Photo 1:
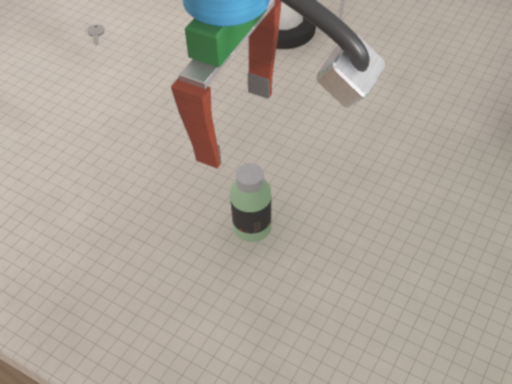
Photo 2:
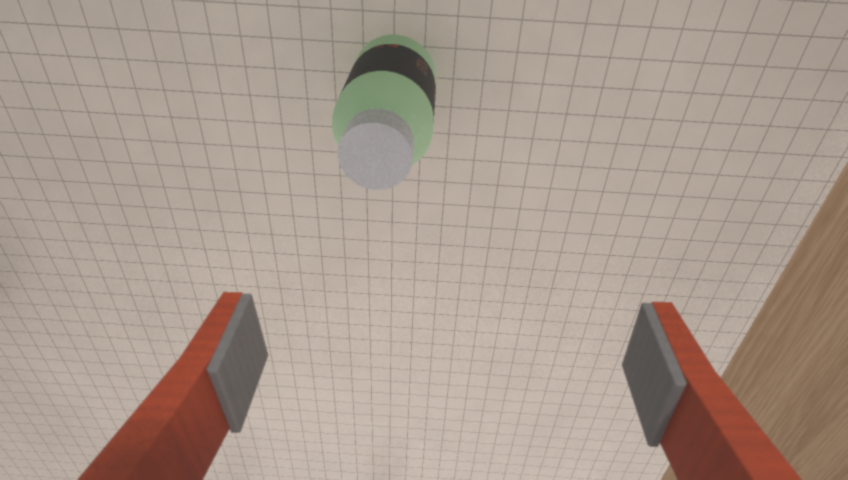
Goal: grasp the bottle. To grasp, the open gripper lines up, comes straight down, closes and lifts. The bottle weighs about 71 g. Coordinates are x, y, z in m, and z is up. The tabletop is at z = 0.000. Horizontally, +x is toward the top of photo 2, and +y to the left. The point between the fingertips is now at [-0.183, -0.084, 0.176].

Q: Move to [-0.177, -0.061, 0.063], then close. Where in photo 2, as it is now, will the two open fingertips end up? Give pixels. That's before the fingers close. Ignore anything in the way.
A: [282, 109] and [496, 111]

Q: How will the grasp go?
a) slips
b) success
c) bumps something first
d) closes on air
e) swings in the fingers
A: b

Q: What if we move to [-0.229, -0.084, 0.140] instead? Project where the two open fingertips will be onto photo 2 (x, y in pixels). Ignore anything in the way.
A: [316, 344] and [569, 351]

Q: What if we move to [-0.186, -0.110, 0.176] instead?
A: [371, 337] and [741, 346]

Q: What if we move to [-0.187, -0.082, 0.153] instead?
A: [279, 276] and [595, 283]
